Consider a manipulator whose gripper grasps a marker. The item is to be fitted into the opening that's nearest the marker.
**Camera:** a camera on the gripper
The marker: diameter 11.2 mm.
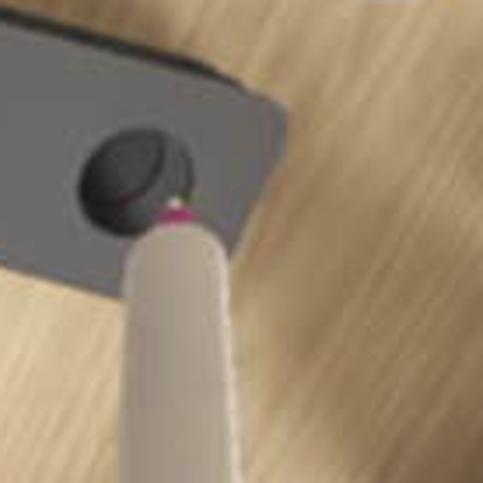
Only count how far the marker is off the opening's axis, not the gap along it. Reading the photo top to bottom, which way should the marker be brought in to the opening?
Toward the bottom

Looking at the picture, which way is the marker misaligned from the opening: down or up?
Up

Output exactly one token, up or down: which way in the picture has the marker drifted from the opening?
up

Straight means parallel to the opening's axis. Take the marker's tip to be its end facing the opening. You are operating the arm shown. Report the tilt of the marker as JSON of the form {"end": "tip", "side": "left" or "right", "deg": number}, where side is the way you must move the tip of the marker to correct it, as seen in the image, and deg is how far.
{"end": "tip", "side": "left", "deg": 11}

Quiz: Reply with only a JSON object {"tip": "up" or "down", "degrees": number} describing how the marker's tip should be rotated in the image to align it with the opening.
{"tip": "down", "degrees": 10}

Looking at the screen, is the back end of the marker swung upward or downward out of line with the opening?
downward
